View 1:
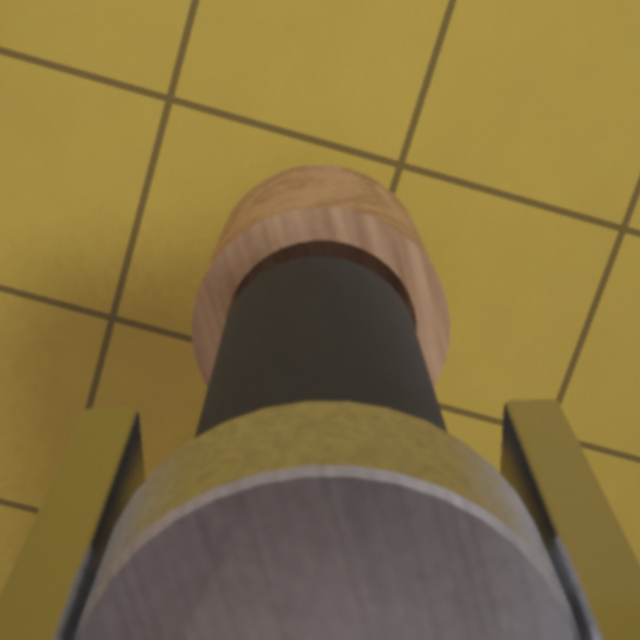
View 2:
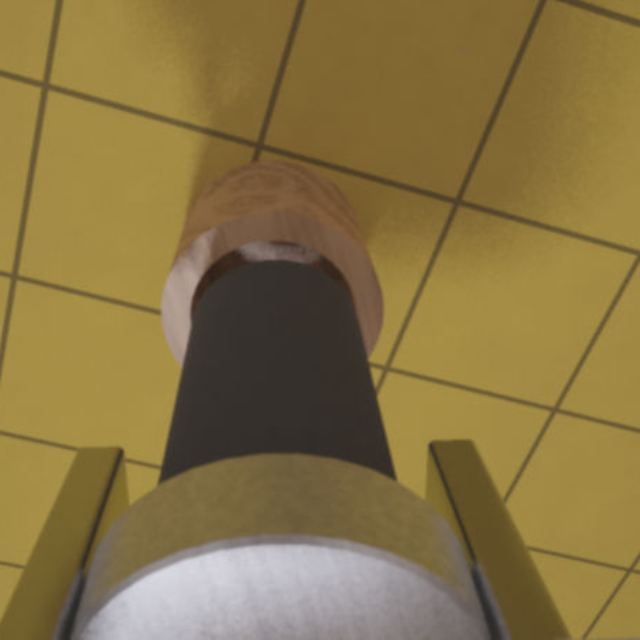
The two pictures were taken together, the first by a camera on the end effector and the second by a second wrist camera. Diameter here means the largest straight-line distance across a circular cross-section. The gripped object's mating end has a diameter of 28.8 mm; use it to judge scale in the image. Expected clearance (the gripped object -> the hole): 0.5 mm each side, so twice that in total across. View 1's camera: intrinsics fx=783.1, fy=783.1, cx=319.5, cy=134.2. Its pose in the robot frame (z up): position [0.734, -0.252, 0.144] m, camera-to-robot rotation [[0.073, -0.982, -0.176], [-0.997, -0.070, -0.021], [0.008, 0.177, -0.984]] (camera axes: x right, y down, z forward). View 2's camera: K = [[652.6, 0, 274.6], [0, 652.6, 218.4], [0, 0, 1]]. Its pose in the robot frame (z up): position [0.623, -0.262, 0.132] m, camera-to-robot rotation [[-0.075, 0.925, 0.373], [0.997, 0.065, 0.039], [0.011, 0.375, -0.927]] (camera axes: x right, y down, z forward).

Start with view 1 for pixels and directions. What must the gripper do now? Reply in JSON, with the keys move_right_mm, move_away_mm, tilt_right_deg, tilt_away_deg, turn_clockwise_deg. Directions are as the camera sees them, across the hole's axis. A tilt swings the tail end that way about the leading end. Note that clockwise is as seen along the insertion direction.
{"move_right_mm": 0.4, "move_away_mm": 0.0, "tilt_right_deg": 0, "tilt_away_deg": 0, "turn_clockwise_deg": 0}
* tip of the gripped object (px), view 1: [319, 350]
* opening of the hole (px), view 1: [321, 332]
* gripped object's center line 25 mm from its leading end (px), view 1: [321, 446]
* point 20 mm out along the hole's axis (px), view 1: [322, 398]
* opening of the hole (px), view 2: [272, 316]
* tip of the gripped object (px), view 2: [275, 335]
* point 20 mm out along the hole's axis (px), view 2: [274, 384]
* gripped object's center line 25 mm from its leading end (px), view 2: [276, 435]
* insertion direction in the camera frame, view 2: [-0.01, -0.37, 0.93]
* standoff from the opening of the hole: 6 mm
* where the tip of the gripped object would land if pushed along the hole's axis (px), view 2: [274, 316]
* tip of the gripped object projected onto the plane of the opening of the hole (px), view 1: [318, 332]
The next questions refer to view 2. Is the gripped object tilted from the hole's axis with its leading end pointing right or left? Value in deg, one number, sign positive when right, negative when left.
0.2
